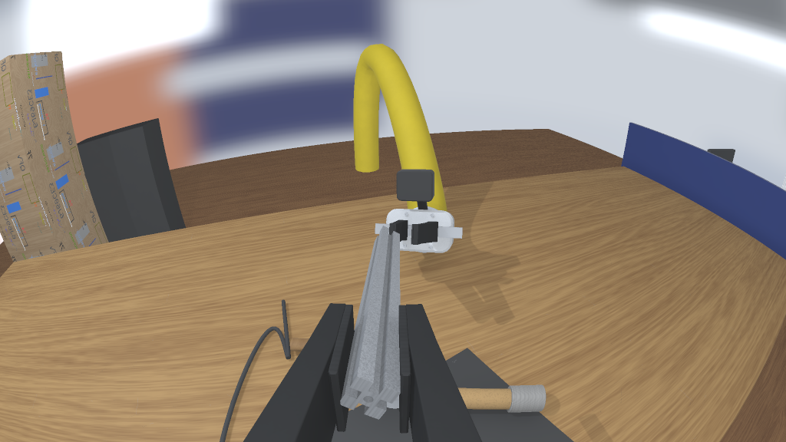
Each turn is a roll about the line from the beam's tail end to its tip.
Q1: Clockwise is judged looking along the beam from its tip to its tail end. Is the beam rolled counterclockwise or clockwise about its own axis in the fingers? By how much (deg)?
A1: 28 degrees counterclockwise

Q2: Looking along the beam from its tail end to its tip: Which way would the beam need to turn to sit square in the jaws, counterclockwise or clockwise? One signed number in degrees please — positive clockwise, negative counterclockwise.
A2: -28

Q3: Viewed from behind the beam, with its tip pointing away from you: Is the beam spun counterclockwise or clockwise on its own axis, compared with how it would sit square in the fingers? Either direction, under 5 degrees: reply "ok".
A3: clockwise

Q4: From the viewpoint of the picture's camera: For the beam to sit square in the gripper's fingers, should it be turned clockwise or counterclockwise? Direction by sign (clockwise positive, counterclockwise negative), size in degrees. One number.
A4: -28
